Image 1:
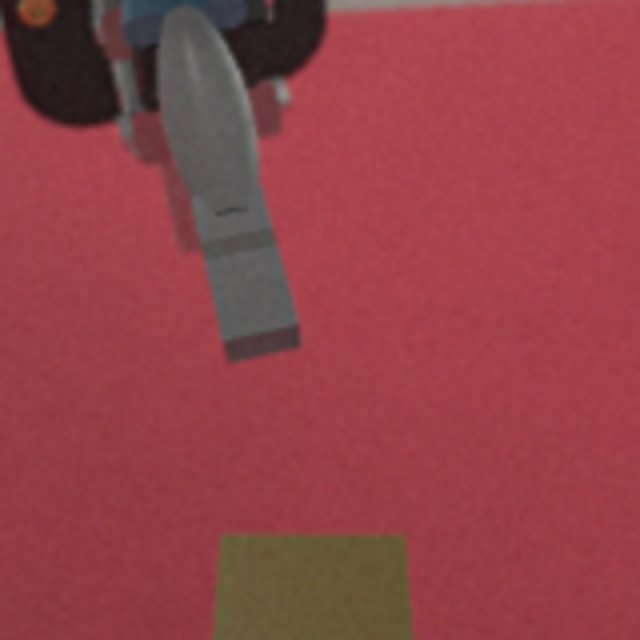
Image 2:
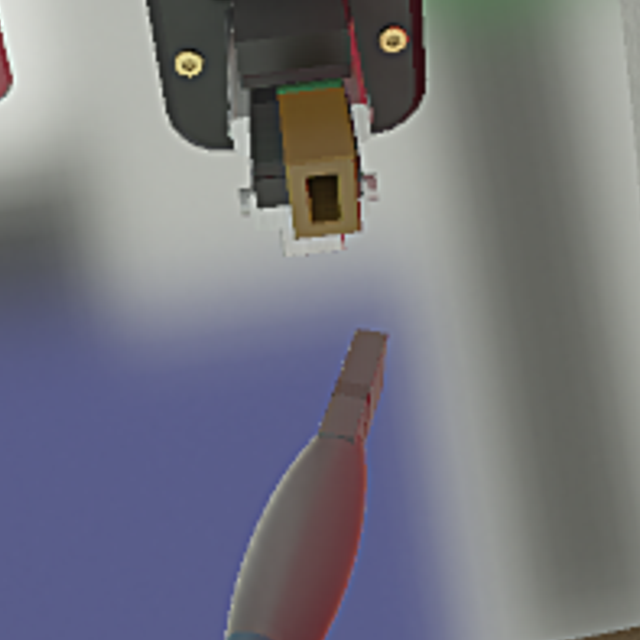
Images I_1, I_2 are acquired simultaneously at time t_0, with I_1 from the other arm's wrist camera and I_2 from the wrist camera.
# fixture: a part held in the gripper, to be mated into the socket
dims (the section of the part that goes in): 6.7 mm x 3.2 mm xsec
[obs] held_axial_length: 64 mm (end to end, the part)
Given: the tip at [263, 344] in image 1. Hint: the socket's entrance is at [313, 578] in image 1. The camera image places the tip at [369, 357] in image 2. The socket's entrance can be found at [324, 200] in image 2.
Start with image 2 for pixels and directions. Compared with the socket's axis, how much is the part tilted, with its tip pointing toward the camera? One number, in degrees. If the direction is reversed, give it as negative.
-13

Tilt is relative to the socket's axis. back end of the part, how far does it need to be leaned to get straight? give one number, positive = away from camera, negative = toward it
+13°

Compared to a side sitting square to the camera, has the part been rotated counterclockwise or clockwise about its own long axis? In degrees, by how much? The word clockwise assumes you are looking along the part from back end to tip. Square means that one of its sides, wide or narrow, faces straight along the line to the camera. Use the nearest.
Counterclockwise, 11 deg

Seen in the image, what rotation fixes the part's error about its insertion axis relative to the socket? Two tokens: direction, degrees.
anticlockwise 7

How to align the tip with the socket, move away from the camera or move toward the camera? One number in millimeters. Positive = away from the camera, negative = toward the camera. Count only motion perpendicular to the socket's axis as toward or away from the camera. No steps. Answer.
4

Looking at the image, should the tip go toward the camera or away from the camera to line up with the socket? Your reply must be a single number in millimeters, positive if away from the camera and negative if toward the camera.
4

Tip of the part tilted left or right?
Right
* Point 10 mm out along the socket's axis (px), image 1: [313, 486]
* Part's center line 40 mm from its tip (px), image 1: [192, 56]
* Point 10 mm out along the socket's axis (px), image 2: [332, 251]
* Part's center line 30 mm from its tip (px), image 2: [302, 554]
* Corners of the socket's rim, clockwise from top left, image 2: [307, 178], [337, 174], [341, 221], [312, 224]
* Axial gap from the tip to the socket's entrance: 32 mm
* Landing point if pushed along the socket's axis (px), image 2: [339, 170]
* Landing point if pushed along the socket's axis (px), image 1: [250, 601]
